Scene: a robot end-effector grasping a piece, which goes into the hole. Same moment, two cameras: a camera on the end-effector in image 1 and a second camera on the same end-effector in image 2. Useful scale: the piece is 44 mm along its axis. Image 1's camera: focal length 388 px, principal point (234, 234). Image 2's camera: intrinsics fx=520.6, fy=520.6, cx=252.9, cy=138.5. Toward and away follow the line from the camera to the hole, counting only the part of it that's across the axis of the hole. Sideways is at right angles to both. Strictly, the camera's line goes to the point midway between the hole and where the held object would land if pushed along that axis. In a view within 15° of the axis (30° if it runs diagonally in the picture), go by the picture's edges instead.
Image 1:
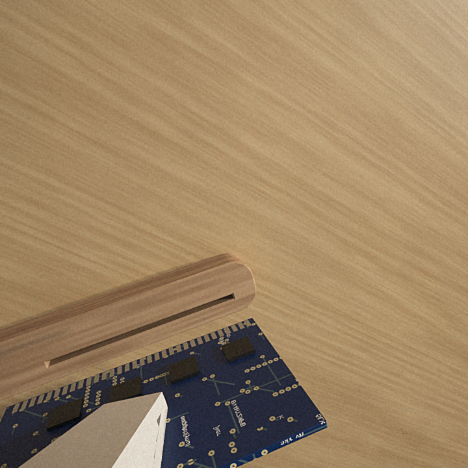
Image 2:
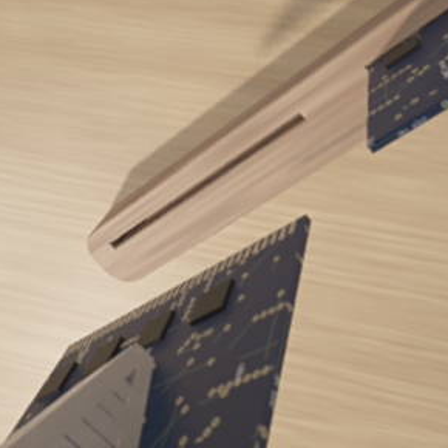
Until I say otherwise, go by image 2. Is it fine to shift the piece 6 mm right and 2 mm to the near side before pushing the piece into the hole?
Not yet. That move goes the wrong way. Shift the piece 6 mm left and 2 mm to the near side. Then guide it straight in.
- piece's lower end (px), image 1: (137, 361)
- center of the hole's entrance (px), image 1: (144, 329)
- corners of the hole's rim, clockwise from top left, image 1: (48, 361), (230, 295), (231, 299), (50, 366)
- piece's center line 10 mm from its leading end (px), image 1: (138, 383)
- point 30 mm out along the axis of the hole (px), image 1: (148, 377)
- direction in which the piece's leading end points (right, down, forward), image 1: [-0.26, -0.22, 0.94]
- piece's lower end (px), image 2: (174, 290)
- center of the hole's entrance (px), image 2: (197, 188)
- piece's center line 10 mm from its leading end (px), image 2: (155, 327)
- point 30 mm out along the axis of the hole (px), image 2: (152, 264)
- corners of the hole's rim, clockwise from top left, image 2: (112, 242), (296, 115), (302, 121), (117, 247)
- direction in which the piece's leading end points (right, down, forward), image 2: [0.21, -0.42, 0.88]
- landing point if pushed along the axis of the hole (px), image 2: (216, 205)
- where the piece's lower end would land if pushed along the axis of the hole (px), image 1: (136, 313)
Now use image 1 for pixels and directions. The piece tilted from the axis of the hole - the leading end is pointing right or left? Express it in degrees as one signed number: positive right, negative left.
0
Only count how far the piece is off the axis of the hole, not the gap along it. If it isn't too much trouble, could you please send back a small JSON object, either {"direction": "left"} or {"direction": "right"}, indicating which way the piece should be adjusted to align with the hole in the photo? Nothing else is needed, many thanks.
{"direction": "right"}
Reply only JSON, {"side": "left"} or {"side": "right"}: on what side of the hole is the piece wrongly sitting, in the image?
{"side": "left"}
